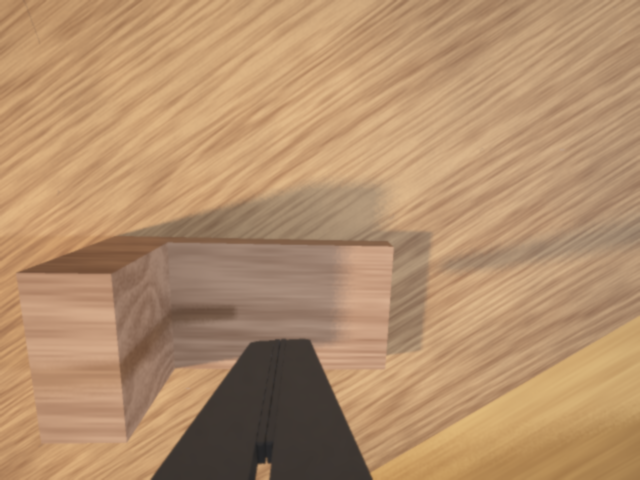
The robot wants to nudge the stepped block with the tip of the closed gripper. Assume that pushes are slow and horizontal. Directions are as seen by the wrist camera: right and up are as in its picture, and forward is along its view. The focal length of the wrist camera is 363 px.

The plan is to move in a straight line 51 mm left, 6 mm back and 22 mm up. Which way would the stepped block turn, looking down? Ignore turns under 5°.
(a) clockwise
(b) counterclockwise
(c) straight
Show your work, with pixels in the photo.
The push goes from (281, 345) to (98, 274).
In the photo, it goes mostly left.
The center of mass is at (195, 314). Projected to the push's height, it's at (171, 346).
The push's line passes above the center of mass.
Pushing left, above the center of mass, turns it counterclockwise.
Answer: b

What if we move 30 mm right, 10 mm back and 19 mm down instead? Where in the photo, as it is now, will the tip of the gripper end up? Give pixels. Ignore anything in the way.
(389, 426)

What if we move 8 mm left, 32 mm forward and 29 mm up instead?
(267, 247)

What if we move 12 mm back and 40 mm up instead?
(276, 207)

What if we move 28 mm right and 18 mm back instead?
(387, 367)

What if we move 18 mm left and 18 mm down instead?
(221, 405)
